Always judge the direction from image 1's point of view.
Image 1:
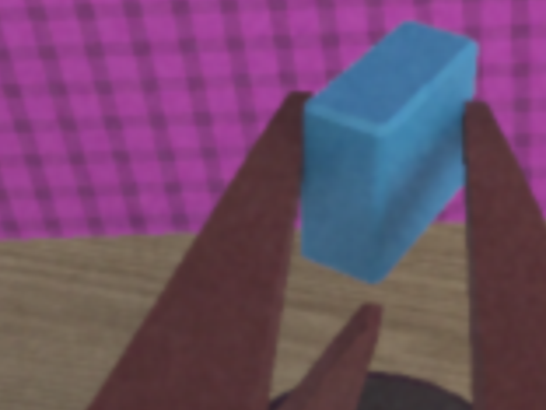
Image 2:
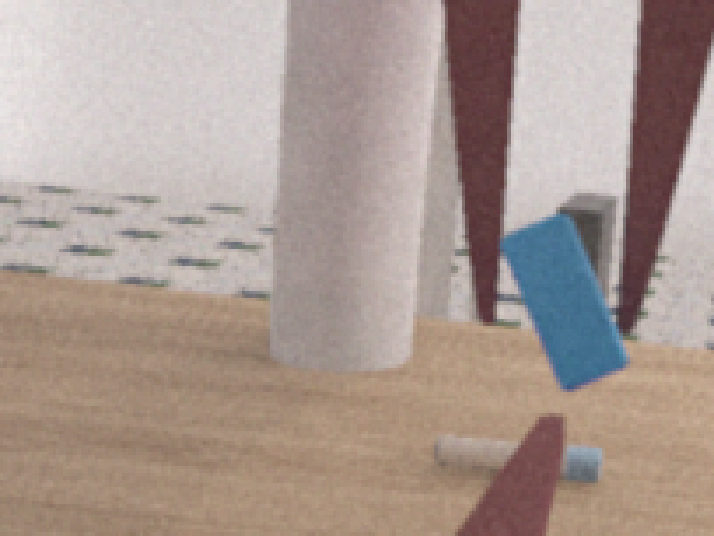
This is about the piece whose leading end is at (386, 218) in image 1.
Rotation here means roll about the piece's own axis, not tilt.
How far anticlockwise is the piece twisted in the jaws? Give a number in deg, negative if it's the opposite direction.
-27
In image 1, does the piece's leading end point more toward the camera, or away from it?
Away
